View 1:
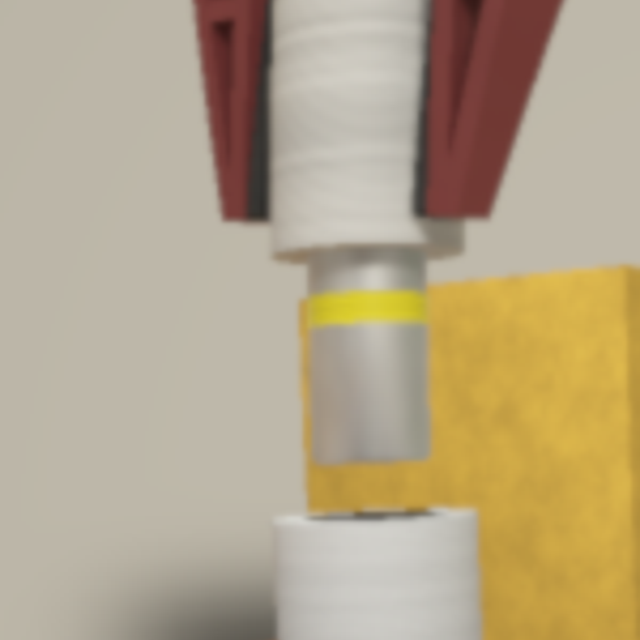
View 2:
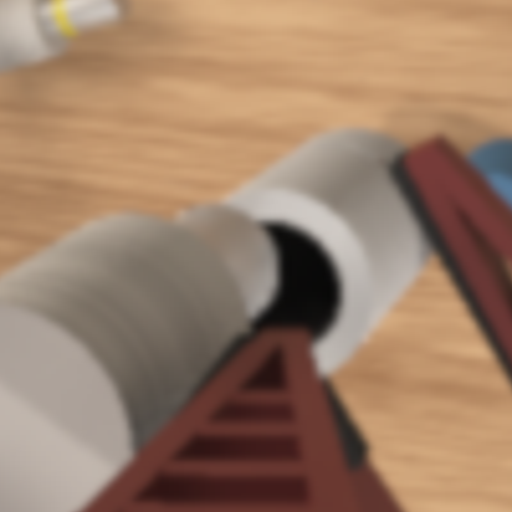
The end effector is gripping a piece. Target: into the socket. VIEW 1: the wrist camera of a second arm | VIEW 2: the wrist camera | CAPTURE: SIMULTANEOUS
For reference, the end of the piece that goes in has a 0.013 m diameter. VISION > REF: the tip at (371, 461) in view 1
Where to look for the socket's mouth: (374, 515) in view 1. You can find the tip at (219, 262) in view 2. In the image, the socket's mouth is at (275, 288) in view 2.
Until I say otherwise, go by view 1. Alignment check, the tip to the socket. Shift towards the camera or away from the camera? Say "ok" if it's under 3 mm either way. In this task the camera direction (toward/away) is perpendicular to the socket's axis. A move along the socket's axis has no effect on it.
Towards
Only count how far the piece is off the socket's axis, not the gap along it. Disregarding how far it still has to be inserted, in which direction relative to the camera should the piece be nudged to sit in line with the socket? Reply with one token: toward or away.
toward
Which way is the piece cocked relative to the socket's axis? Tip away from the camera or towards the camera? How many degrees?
0°
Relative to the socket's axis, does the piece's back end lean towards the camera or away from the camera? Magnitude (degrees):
0°
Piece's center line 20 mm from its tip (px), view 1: (367, 275)
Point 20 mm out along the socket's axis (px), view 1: (368, 322)
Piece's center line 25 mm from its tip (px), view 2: (130, 334)
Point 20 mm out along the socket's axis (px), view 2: (213, 344)
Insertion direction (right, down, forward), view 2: [0.11, -0.20, 0.97]
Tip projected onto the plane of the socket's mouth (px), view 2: (236, 249)
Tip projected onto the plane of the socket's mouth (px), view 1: (373, 512)
